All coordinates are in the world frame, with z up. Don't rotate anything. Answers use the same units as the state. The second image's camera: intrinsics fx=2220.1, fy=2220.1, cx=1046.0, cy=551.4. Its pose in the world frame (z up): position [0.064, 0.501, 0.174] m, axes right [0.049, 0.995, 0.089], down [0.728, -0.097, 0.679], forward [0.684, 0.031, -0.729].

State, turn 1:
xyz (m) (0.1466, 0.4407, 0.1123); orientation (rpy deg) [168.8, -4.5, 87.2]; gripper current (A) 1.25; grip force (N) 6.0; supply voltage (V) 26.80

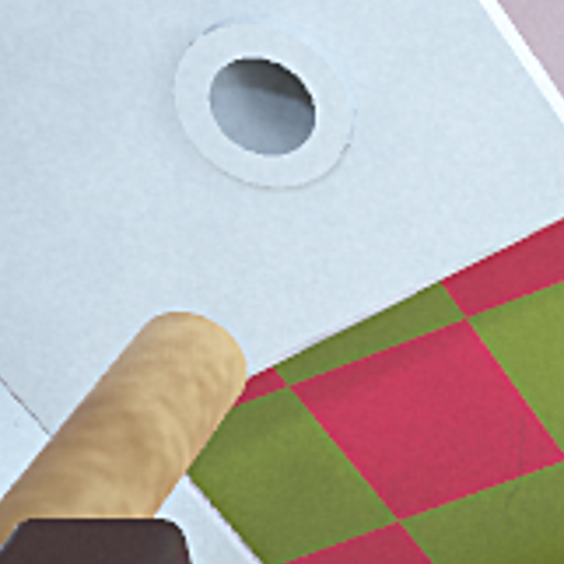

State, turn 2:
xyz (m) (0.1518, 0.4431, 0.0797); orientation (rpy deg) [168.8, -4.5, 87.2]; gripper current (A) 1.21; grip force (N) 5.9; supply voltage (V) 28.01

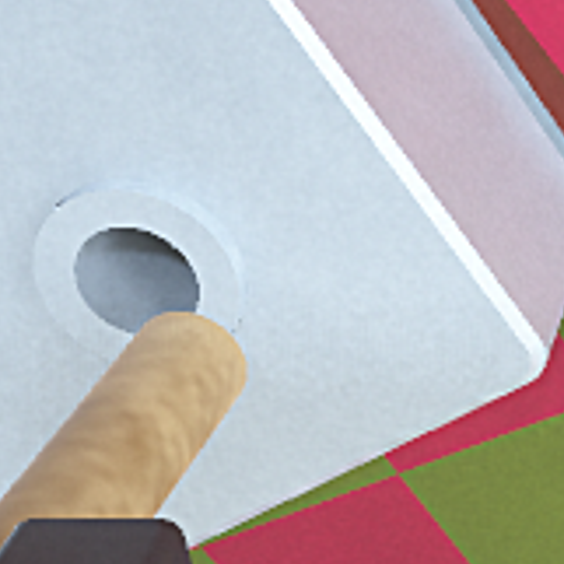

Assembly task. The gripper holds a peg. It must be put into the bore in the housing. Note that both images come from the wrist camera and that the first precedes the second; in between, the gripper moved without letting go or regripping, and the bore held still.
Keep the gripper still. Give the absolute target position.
(0.1518, 0.4431, 0.0797)
